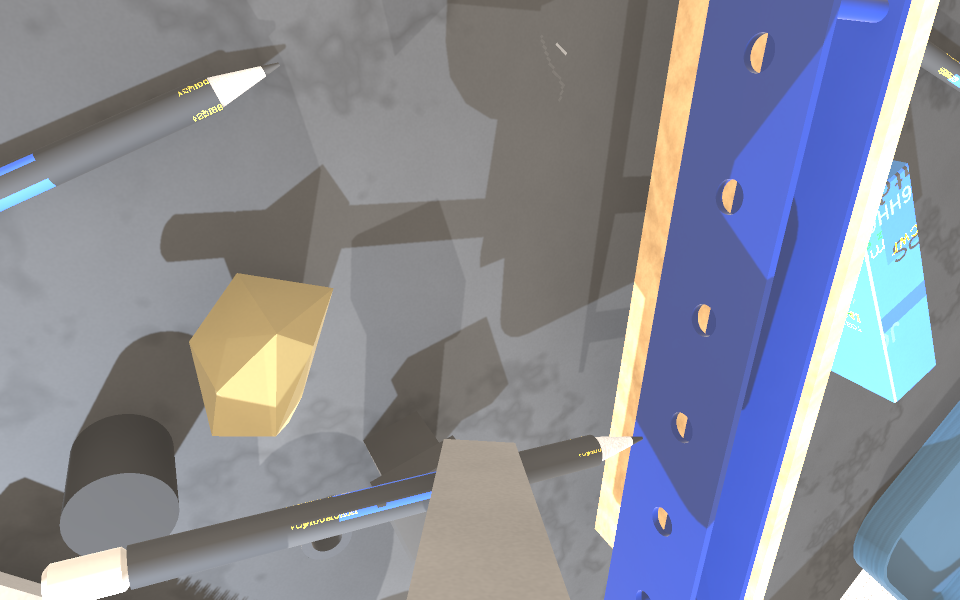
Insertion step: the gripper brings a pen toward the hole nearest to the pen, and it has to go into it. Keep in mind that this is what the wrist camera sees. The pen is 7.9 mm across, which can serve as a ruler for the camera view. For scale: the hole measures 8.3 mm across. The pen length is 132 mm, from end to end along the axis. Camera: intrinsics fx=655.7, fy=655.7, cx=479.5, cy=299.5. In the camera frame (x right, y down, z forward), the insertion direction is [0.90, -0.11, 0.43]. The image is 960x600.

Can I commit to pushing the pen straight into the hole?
Yes. It's lined up and straight, so guide it straight in.
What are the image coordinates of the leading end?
[642, 438]
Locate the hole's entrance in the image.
[681, 427]
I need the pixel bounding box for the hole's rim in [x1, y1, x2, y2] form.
[670, 412, 692, 443]
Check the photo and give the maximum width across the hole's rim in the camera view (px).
32 px
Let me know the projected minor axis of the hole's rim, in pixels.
20 px
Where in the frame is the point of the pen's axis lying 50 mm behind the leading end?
[468, 481]
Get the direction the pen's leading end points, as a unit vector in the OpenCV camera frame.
[0.90, -0.11, 0.42]
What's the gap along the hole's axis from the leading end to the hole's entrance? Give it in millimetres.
13 mm
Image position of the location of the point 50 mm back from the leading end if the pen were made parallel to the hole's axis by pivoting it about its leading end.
[468, 481]
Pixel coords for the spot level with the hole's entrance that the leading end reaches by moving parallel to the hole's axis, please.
[681, 428]
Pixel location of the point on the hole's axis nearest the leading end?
[642, 437]
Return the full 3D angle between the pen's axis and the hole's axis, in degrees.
0 degrees
